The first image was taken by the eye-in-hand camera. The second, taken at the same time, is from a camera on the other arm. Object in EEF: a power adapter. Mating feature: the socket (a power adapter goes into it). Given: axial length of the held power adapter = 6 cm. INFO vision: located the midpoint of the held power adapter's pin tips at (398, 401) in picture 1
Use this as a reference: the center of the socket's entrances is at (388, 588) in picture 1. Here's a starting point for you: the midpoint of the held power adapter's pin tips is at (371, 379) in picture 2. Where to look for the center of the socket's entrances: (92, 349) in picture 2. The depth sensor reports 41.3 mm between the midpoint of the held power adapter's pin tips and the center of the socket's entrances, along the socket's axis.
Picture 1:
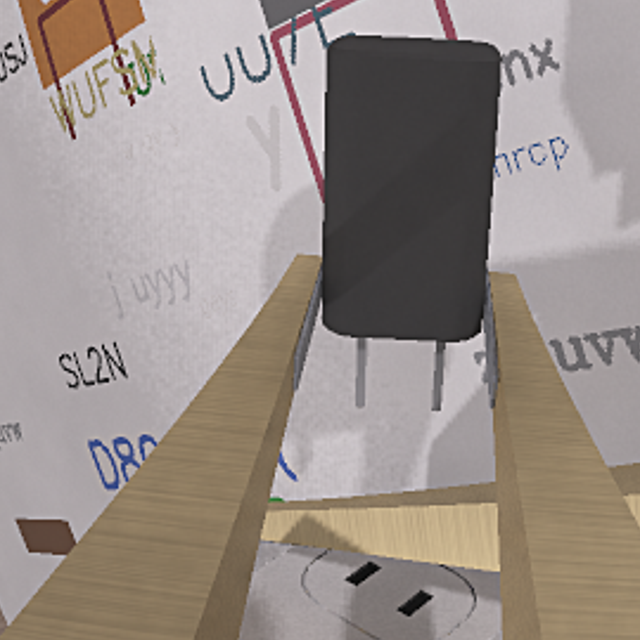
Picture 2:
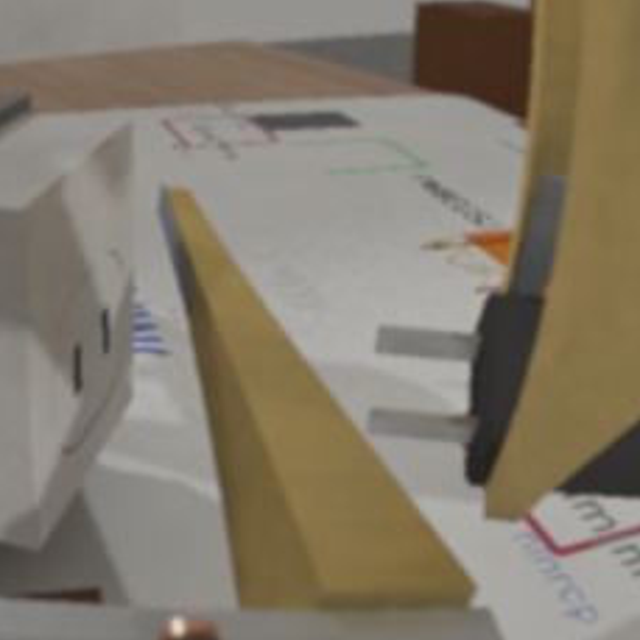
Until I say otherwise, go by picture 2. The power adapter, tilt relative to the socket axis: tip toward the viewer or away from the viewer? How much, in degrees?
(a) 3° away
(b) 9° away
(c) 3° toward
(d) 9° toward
c
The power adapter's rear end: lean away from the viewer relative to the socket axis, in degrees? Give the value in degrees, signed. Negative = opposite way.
3
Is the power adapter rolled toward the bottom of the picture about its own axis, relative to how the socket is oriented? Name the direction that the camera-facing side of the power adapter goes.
yes
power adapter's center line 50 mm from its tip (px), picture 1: (412, 108)
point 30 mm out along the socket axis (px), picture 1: (401, 458)
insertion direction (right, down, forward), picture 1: [-0.08, 0.89, 0.44]
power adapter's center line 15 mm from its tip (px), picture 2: (475, 388)
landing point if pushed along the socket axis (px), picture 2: (95, 342)
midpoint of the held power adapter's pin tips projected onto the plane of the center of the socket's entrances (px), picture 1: (381, 586)
